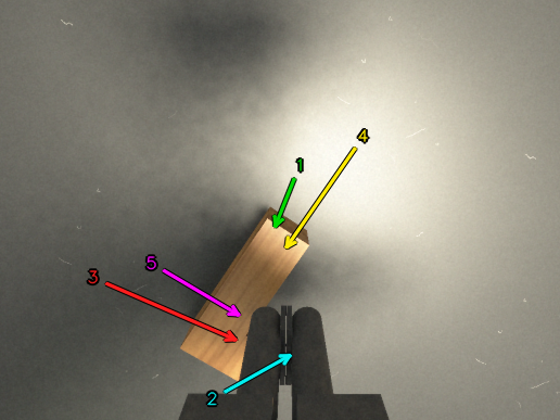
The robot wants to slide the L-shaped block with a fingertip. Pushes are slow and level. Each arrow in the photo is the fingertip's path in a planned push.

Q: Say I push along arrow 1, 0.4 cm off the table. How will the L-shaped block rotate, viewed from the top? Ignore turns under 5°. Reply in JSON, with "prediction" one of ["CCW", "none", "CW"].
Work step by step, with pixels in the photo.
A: The push goes from (294, 179) to (275, 225).
In the photo, it goes mostly down.
The center of mass is at (247, 300). Projected to the push's height, it's at (249, 293).
The push's line passes through the center of mass.
Pushing down, through the center of mass, slides it with almost no turn.
Answer: {"prediction": "none"}
